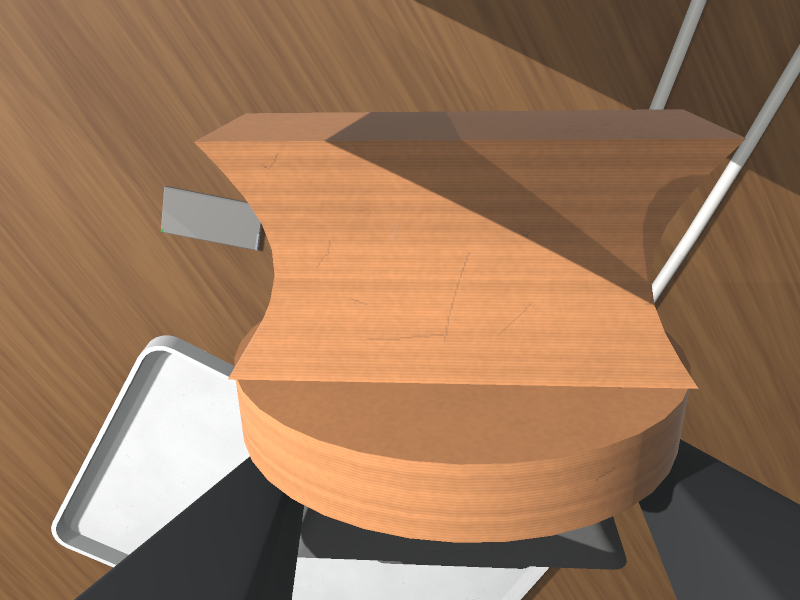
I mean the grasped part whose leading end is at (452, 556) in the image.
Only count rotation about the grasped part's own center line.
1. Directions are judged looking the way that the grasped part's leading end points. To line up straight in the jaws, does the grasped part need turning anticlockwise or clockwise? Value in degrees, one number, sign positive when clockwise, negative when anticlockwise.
-4.6
